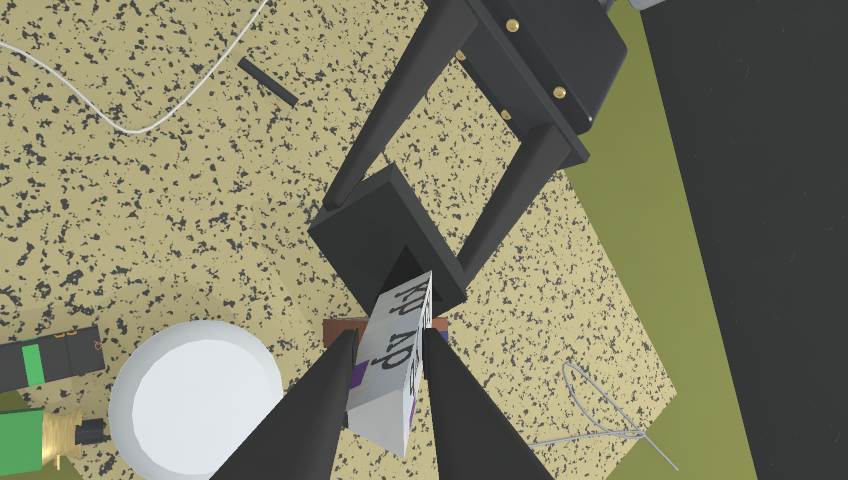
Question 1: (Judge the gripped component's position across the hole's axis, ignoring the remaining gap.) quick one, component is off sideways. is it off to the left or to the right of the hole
to the right
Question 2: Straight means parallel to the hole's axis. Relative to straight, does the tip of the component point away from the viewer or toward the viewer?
toward
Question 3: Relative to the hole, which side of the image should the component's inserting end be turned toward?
Left
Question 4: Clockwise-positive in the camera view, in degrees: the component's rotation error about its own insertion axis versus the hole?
32°
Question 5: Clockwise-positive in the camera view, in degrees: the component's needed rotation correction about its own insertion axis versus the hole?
-32°
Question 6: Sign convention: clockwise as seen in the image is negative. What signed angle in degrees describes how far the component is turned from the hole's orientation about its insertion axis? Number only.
-32
